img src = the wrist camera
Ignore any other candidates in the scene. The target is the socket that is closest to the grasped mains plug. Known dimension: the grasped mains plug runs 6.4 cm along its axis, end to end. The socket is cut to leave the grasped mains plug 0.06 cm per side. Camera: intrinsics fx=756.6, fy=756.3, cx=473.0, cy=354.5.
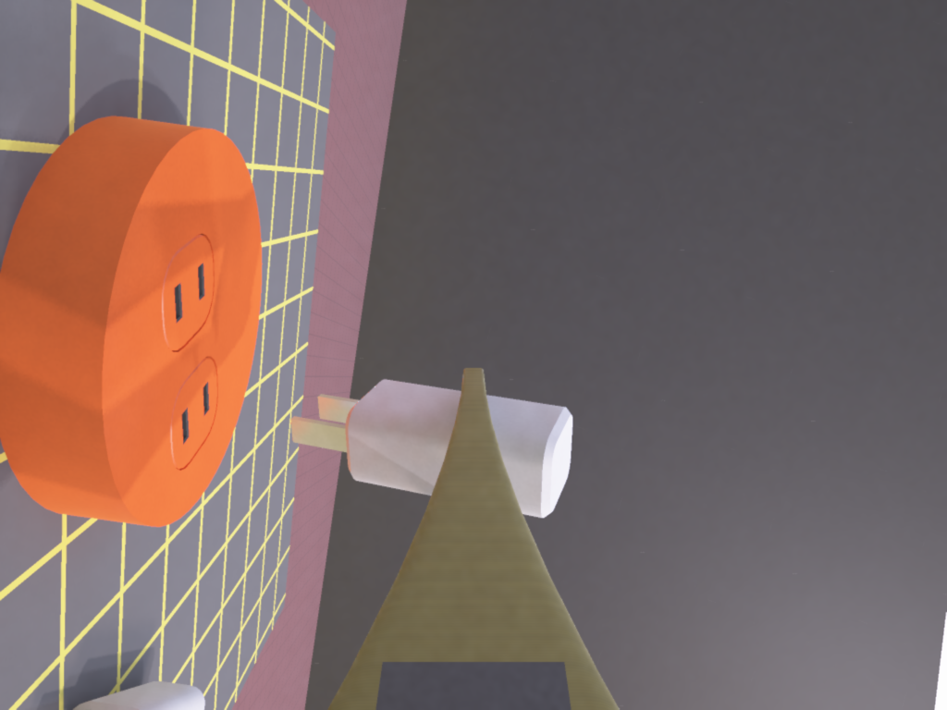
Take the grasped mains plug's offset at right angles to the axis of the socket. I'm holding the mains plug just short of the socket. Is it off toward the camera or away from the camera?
It's off away from the camera.

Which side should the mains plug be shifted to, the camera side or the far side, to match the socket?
The camera side, 5 mm.

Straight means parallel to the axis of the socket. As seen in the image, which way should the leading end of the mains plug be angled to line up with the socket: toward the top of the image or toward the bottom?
bottom

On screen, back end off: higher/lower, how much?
Lower, 2.0°

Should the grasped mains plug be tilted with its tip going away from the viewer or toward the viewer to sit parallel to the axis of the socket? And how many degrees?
Toward, 17.5°

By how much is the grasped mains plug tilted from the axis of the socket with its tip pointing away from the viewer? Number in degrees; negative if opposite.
+17.5

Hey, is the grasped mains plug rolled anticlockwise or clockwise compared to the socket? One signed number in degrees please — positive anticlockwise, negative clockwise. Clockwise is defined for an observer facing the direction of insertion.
-2.2

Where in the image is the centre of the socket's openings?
(196, 411)

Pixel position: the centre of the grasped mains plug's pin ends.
(306, 417)

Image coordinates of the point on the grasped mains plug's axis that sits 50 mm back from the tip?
(500, 451)

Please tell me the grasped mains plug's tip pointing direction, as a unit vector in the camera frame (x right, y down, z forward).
[-0.94, -0.13, 0.30]

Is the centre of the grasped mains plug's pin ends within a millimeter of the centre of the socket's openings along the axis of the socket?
No

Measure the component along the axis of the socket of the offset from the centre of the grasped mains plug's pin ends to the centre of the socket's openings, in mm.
25 mm

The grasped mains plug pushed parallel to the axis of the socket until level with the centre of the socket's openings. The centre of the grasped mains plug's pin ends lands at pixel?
(204, 403)

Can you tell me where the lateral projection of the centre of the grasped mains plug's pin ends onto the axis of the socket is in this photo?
(300, 426)
